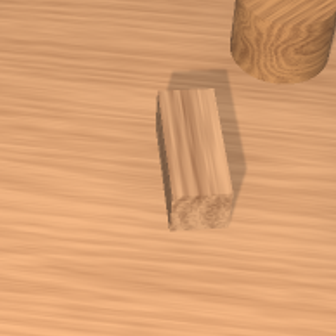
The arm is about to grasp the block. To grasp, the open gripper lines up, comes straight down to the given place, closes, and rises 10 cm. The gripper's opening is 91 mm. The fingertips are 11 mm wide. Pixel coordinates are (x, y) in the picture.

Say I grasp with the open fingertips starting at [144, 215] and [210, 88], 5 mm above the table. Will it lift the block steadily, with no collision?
No
